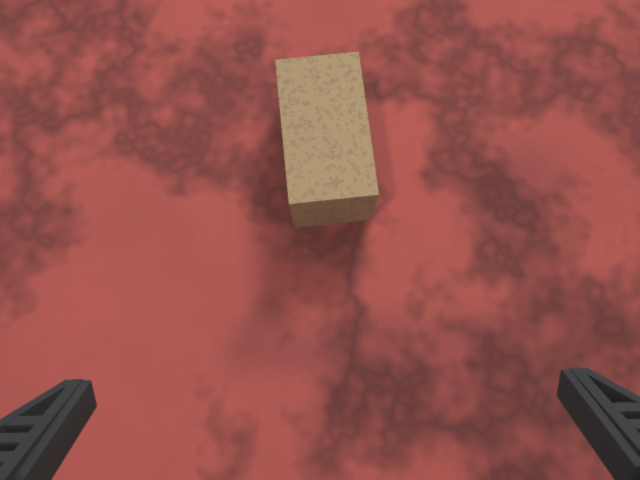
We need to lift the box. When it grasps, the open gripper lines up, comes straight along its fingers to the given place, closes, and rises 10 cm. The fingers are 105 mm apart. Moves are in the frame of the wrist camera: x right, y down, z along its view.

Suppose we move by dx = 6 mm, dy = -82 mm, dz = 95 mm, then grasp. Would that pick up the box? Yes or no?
Yes

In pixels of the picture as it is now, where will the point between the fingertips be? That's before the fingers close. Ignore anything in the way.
(336, 125)

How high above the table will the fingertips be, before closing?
20 mm

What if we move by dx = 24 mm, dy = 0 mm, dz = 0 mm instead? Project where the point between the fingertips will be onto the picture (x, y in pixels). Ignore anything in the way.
(431, 387)

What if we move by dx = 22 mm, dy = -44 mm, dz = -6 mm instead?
(427, 191)

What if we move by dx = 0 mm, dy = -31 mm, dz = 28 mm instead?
(324, 249)

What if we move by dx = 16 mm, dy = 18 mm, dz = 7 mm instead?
(390, 455)

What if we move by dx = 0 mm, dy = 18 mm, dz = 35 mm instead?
(324, 413)
